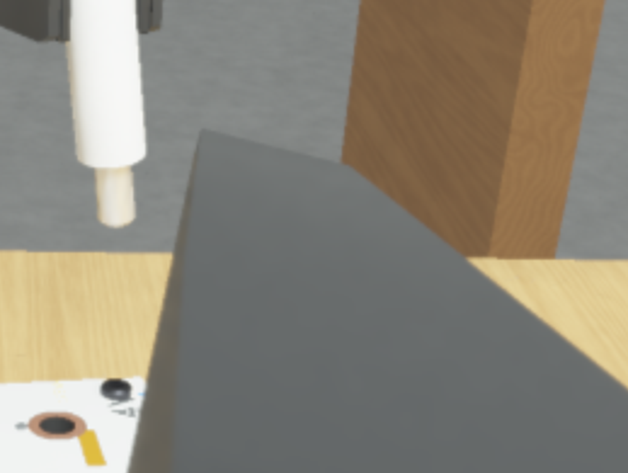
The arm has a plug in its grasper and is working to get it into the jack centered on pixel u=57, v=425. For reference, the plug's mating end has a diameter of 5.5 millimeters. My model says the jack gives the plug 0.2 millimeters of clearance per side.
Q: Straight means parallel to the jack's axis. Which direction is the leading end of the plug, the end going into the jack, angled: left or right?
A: right
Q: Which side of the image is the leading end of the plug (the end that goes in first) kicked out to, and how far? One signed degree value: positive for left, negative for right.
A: -7°
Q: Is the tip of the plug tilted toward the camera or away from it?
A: away
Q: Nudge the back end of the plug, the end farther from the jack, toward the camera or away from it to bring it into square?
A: Away from it
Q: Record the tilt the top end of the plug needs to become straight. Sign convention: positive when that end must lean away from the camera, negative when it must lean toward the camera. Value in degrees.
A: 3°
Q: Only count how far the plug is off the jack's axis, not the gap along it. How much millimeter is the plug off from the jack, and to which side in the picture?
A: 7.9 mm to the right
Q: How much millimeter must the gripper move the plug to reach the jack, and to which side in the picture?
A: 7.9 mm to the left
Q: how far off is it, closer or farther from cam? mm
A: farther, 4.5 mm
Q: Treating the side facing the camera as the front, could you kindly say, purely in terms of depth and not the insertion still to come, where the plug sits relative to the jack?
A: Behind it
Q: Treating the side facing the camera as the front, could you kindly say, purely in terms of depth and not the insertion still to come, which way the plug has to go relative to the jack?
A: Toward the front
